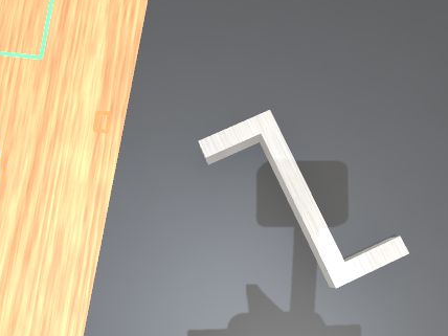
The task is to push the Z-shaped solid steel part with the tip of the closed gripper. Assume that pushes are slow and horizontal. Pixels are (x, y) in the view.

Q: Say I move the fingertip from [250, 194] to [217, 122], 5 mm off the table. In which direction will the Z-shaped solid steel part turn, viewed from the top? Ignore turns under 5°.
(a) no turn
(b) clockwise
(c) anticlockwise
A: b

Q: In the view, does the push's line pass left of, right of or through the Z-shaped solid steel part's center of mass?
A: Left of it
